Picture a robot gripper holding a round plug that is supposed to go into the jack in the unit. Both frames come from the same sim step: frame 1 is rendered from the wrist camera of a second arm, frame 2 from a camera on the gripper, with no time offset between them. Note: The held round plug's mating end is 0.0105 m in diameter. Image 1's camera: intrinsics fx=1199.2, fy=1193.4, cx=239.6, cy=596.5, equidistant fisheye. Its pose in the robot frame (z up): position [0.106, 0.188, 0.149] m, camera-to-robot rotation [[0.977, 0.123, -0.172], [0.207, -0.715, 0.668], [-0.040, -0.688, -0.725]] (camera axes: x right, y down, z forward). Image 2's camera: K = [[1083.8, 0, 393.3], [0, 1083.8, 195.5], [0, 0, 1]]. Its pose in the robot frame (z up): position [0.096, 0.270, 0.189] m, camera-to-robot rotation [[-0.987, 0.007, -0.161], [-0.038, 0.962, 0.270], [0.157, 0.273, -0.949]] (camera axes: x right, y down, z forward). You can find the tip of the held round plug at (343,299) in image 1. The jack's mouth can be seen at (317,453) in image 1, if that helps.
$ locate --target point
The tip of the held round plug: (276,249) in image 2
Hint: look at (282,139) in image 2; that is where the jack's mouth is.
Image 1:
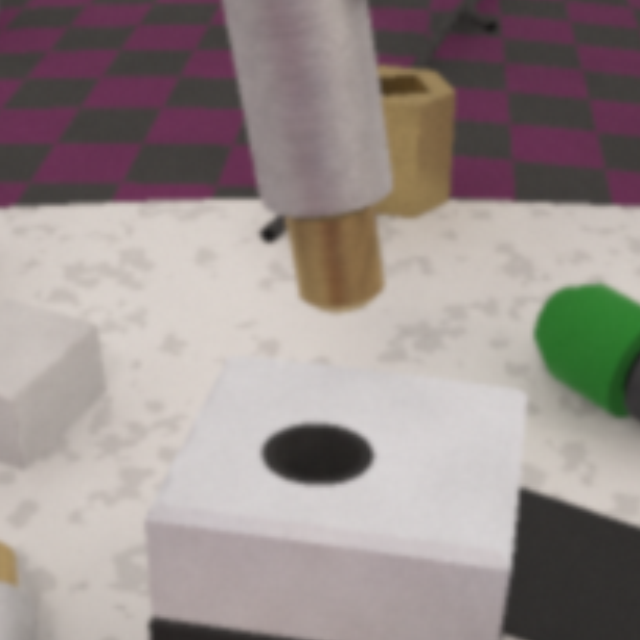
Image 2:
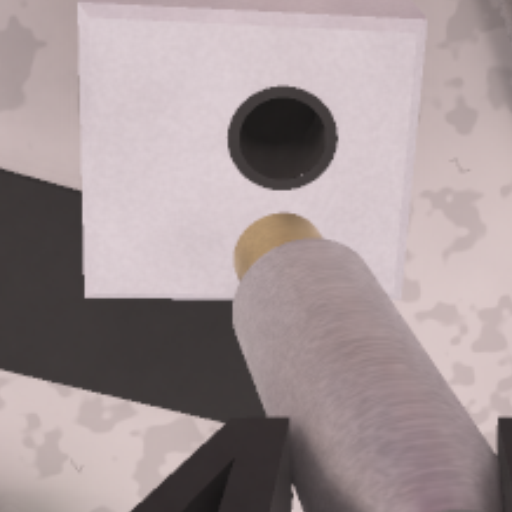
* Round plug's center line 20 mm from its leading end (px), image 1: (319,144)
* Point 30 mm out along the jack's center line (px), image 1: (322,229)
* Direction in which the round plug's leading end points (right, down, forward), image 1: [0.18, 0.77, 0.61]
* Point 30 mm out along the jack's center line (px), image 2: (299,234)
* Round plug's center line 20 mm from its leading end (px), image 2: (320,333)
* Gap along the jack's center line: 17.8 mm
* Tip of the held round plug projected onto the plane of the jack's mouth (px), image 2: (269,192)
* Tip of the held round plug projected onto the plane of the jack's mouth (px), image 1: (339,423)

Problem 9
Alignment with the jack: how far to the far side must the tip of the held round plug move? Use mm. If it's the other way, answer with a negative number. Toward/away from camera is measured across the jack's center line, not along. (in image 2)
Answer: -7.0

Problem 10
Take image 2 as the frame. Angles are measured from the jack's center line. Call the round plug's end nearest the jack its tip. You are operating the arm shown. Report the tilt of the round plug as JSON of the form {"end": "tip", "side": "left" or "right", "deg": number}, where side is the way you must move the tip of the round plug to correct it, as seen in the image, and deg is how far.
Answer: {"end": "tip", "side": "right", "deg": 9.3}

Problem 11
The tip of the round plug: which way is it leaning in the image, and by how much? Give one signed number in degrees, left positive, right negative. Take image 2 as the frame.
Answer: 9.3°

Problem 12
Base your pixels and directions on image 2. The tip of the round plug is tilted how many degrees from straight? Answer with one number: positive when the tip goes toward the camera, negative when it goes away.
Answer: +1.6°

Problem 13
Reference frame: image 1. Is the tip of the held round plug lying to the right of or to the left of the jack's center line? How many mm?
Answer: Right, 2.6 mm

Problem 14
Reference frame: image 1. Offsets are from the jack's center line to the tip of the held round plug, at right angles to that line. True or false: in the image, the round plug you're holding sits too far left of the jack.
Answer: False

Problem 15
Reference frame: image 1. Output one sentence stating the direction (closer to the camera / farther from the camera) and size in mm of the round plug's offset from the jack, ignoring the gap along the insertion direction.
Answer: The round plug is 7.0 mm farther from the camera.

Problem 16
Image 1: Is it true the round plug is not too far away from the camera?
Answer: No
